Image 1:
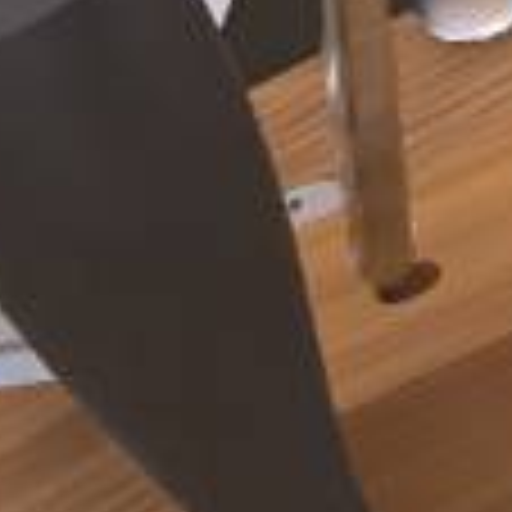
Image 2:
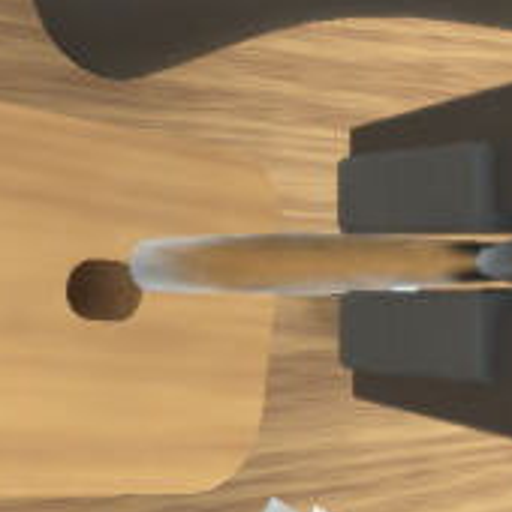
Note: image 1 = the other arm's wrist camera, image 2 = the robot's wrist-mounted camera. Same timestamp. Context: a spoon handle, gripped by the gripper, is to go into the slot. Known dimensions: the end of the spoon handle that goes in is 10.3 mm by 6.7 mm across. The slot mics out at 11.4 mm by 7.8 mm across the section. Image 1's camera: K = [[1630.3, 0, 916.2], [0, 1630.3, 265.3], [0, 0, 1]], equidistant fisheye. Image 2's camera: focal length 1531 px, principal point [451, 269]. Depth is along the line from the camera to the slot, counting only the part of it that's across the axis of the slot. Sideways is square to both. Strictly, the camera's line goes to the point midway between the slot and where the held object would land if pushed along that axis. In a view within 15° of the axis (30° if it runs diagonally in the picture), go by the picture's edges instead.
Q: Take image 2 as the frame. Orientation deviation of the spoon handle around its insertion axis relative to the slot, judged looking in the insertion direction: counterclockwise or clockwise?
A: counterclockwise

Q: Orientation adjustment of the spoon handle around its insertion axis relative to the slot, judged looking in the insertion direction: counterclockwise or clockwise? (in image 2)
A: clockwise

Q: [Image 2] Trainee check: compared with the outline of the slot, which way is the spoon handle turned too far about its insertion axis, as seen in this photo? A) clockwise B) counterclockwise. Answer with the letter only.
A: B

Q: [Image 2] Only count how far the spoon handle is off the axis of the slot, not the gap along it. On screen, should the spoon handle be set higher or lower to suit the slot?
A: lower

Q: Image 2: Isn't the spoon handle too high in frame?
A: Yes

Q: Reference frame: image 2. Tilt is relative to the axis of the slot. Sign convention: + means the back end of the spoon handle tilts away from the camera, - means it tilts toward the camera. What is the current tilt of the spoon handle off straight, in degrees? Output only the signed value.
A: -12

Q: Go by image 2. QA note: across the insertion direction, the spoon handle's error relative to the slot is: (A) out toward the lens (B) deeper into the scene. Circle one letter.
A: B

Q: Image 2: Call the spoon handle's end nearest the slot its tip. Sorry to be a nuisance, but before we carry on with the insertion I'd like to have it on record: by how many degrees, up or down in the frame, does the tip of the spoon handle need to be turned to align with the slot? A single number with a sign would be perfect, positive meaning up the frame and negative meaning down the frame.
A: +2°

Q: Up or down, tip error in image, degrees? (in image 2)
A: Down 2°
